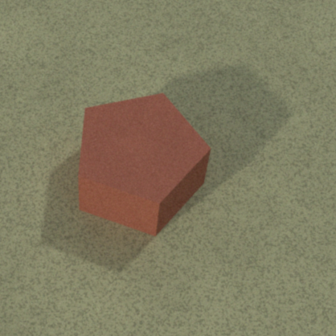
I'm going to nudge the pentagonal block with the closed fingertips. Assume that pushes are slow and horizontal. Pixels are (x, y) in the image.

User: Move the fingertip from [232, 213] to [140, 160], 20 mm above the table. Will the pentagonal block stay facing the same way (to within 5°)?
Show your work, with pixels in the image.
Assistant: In the image, it goes mostly left.
The center of mass is at [138, 162].
The push's line passes through the center of mass.
Pushing left, through the center of mass, slides it with almost no turn.
Answer: Yes.
